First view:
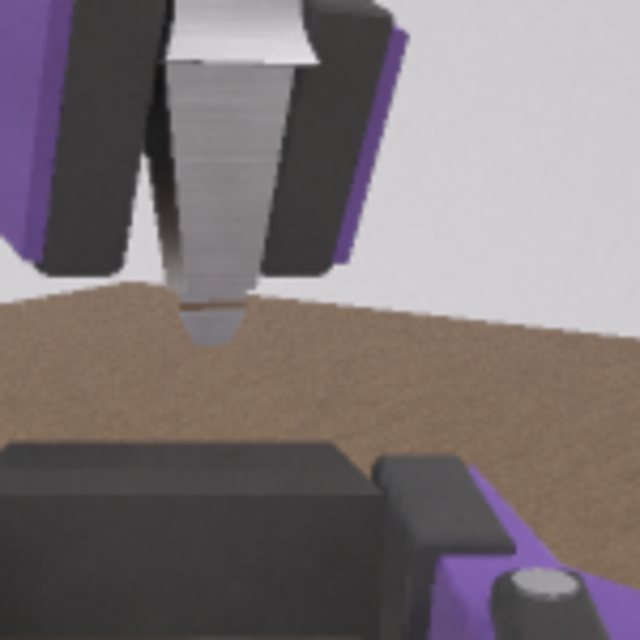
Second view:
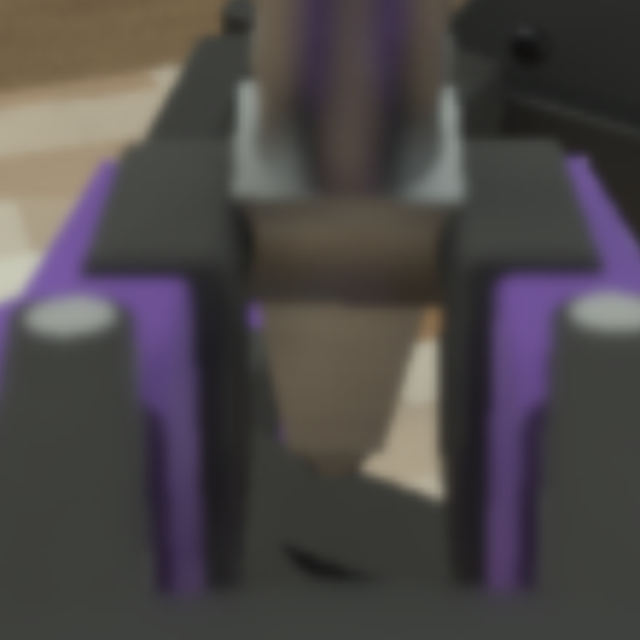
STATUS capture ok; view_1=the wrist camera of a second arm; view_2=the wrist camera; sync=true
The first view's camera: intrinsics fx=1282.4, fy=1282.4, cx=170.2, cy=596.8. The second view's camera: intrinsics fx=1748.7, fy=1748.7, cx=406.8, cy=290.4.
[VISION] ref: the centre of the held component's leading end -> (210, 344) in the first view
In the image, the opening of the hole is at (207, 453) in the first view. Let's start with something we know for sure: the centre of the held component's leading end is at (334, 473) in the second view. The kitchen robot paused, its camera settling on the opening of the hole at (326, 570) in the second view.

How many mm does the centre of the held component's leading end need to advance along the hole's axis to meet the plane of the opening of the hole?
10.8 mm
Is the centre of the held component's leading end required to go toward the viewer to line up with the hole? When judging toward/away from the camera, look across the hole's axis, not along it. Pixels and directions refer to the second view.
yes
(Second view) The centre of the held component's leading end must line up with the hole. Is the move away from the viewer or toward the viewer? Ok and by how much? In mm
2.1 mm toward
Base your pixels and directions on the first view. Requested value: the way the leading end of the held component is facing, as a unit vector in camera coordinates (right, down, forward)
[0.00, 0.95, 0.32]
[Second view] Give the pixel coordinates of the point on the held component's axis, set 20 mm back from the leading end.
(341, 293)
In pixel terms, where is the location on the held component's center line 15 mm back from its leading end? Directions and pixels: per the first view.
(212, 179)
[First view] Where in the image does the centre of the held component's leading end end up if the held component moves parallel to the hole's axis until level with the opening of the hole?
(210, 456)
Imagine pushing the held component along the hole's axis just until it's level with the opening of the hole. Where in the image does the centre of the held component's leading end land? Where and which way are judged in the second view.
(335, 549)
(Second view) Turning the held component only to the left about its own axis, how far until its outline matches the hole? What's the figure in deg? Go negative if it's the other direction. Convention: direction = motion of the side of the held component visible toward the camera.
+25
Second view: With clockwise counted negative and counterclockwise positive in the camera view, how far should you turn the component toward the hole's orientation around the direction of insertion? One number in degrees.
-25°
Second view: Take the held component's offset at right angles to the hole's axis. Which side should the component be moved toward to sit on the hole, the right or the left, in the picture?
left
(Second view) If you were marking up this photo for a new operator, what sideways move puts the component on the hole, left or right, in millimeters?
Left, 0.8 mm
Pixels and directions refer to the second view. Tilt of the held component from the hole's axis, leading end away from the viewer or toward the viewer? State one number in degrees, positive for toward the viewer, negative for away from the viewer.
+4
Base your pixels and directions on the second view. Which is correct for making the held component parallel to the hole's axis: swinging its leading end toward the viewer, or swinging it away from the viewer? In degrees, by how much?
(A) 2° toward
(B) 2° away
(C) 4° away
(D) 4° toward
C
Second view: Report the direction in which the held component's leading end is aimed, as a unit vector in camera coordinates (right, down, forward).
[-0.06, 0.72, 0.69]
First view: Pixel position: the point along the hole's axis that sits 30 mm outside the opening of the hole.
(209, 134)
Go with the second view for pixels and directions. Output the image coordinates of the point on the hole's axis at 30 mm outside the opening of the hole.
(321, 337)
